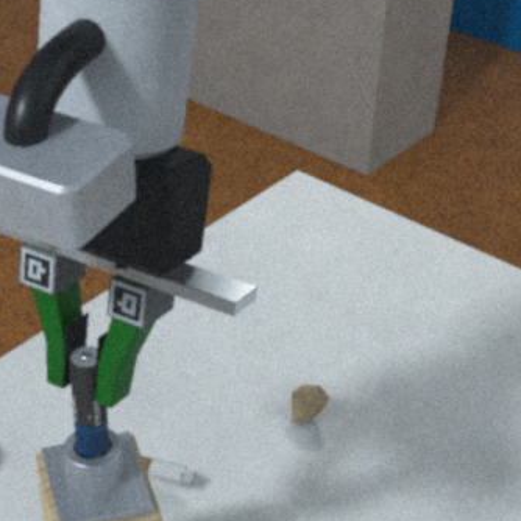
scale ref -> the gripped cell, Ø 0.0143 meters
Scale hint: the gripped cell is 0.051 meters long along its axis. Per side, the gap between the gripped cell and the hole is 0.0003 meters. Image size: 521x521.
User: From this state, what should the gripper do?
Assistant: It's lined up and straight, so slide it straight in.

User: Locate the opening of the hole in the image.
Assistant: (92, 445)

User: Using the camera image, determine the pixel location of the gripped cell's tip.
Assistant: (92, 445)

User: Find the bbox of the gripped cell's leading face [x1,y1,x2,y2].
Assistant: [76, 433, 109, 457]

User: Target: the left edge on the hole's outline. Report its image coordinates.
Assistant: (75, 447)

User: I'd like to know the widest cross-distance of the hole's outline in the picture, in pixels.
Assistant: 35

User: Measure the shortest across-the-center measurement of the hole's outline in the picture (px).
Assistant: 24

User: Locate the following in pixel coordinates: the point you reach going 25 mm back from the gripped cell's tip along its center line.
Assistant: (89, 402)

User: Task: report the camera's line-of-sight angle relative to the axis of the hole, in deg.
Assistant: 45.2

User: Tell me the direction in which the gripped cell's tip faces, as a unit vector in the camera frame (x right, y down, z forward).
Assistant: [-0.02, 0.79, 0.61]

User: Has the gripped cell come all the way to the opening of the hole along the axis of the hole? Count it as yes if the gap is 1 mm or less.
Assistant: Yes

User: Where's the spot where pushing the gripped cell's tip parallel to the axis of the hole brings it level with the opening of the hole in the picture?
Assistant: (92, 445)

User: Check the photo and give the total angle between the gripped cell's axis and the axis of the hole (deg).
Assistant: 0.3
